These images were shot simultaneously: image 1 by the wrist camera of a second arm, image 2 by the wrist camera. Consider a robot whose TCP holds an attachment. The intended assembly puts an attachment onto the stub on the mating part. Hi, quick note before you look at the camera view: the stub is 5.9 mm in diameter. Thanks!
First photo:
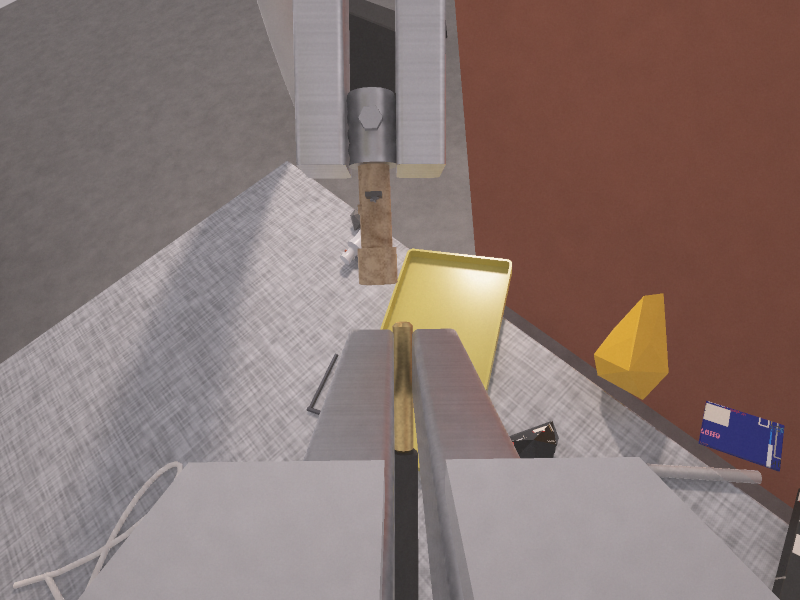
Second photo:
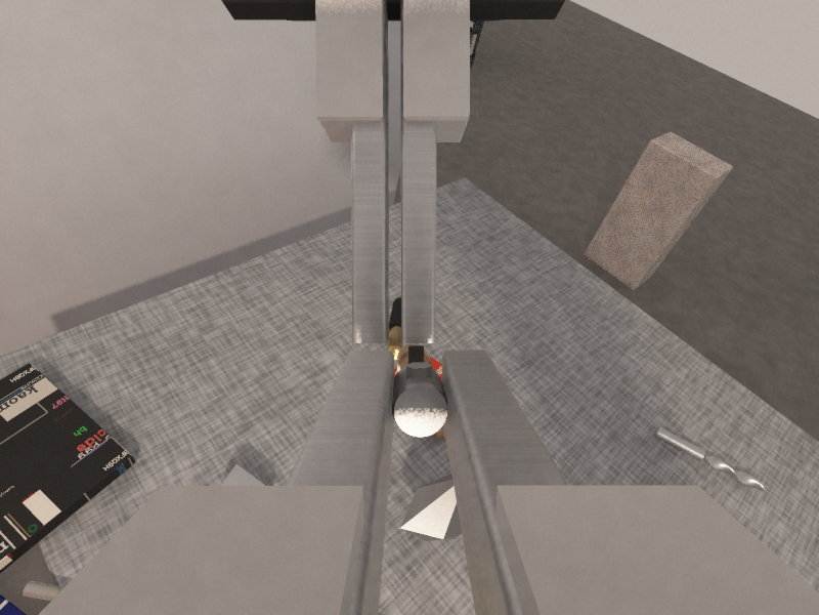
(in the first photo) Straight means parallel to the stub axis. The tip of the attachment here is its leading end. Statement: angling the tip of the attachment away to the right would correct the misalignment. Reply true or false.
false

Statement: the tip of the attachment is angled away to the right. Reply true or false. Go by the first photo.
true

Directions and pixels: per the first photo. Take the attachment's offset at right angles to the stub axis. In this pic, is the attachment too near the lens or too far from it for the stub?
Too near

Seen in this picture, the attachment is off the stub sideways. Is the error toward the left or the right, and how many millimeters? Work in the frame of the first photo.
Toward the left, 6.7 mm
